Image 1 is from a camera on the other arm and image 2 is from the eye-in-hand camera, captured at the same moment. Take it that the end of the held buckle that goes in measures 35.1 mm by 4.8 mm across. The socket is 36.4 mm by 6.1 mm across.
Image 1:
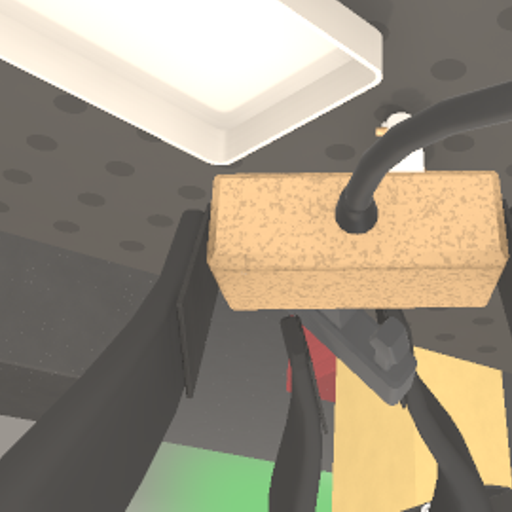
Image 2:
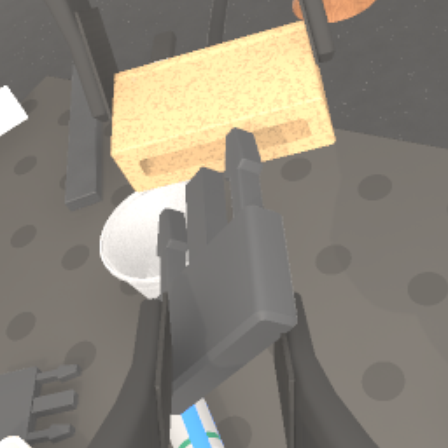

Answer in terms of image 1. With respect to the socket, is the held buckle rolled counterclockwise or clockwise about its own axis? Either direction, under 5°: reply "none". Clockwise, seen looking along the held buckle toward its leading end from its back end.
Counterclockwise

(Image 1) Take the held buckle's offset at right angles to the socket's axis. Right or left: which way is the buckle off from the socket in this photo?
It's off to the left.

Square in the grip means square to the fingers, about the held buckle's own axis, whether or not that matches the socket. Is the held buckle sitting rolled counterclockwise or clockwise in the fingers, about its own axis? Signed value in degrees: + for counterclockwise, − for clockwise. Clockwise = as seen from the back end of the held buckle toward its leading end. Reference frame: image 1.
-32

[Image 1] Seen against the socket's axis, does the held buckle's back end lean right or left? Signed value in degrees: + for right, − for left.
0
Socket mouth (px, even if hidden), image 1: [357, 266]
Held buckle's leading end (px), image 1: [332, 279]
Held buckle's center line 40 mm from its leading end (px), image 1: [338, 333]
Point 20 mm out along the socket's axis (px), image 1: [357, 298]
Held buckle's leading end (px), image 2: [203, 177]
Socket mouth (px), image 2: [223, 148]
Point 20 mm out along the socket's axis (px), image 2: [230, 227]
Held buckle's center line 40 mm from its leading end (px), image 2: [215, 363]
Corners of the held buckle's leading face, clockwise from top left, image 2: [233, 126], [255, 134], [178, 221], [158, 216]
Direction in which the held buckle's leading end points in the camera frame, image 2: [-0.06, -0.74, 0.67]
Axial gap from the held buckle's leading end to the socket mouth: 6.5 mm
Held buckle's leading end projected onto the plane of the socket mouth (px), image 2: [202, 153]
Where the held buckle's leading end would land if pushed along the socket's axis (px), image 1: [331, 268]

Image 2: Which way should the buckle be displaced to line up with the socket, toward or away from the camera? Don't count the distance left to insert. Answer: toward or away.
toward

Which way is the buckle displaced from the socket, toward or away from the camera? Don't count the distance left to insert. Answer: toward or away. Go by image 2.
away
